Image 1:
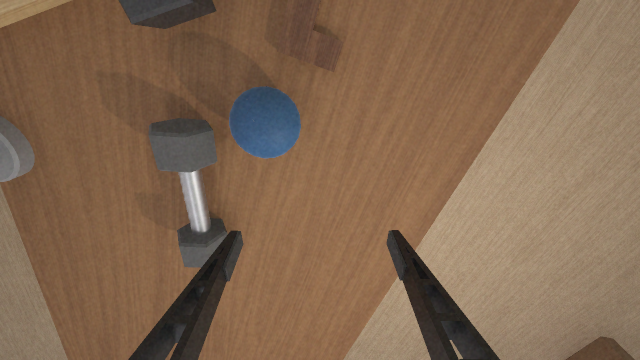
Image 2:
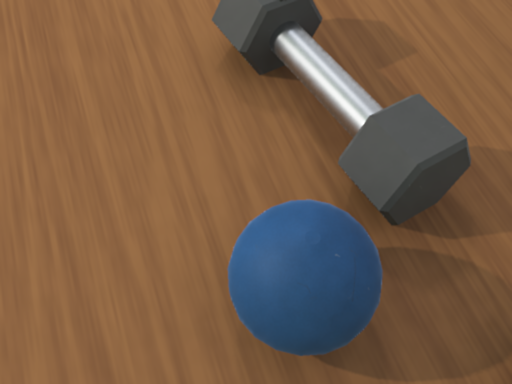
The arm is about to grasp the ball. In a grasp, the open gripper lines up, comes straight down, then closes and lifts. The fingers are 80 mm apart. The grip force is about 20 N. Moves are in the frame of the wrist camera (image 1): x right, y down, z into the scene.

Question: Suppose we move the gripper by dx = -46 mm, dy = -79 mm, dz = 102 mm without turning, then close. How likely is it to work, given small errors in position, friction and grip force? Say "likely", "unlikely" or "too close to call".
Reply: too close to call
